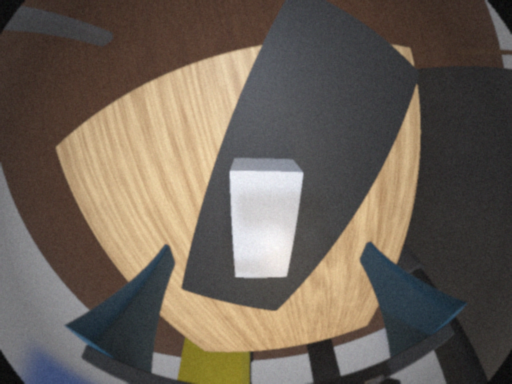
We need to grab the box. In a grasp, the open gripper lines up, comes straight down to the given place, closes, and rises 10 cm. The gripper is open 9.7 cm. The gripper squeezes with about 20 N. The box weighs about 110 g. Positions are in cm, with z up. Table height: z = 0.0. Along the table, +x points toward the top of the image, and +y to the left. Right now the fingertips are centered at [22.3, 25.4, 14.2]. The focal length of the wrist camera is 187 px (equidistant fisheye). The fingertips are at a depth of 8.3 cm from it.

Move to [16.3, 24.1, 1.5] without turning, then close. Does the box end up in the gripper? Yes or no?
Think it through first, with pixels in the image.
Open fingertips: [231, 219] and [309, 219]
Their height above the table: 1.5 cm
Way in: clear.
The fingers overlap it by 3.1 cm from their tips.
Width at the pads: 6.5 cm
Once gripped, the pads press on it head-on.
Weight: about 110 g
Center of mass: [262, 223], 0.2 cm horizontally from the middle of where it's gripped
The pads can hold that.
Answer: Yes
